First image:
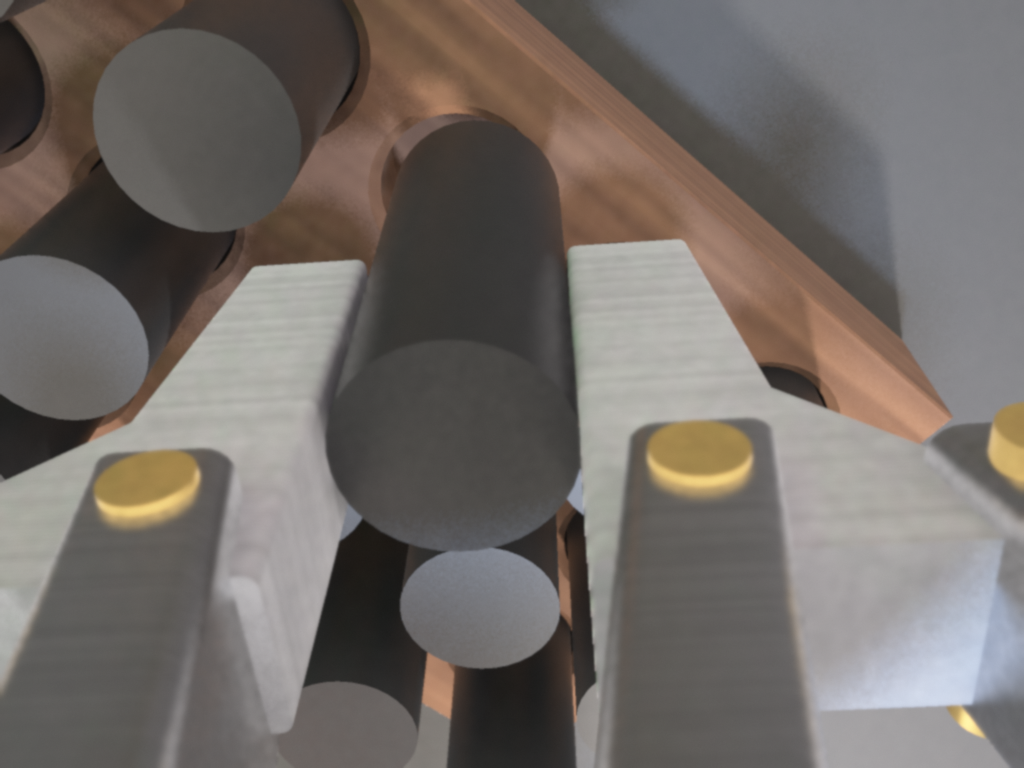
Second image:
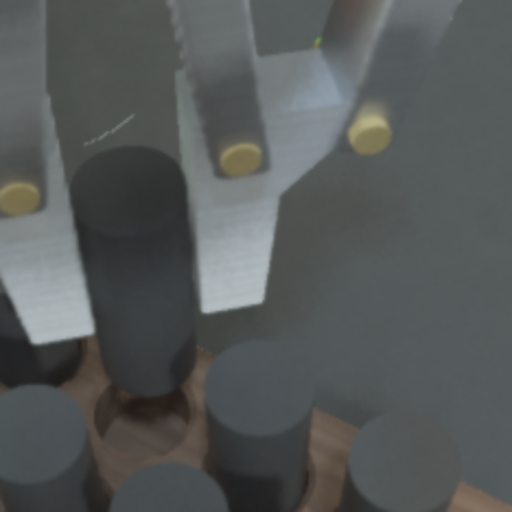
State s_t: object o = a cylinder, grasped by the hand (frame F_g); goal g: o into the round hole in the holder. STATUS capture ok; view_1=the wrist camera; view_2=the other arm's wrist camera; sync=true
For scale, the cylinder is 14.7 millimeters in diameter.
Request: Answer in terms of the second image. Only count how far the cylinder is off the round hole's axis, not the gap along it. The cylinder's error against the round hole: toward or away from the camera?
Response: Away

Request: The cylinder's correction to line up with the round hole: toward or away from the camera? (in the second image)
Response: Toward

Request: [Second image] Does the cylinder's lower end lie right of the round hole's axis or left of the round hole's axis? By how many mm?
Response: 2.6 mm right

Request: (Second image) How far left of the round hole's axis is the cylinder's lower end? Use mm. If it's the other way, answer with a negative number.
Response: -2.6

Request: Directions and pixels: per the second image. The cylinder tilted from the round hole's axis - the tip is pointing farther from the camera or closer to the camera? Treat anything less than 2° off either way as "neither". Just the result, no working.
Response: neither

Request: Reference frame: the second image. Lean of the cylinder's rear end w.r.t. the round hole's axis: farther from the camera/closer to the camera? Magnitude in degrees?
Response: 1° closer

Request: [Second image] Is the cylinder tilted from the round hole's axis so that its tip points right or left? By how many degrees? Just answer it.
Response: 0°
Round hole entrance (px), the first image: (457, 194)
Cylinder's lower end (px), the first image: (477, 201)
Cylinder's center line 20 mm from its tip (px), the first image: (467, 303)
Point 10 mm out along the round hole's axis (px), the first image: (451, 231)
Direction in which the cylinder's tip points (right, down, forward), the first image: [0.01, -0.52, 0.86]
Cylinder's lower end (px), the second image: (149, 354)
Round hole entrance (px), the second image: (141, 410)
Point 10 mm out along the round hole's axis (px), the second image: (135, 378)
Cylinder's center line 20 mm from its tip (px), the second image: (139, 278)
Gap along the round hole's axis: 11.0 mm
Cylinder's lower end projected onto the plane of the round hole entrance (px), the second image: (154, 391)
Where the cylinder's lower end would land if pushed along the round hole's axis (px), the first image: (481, 162)
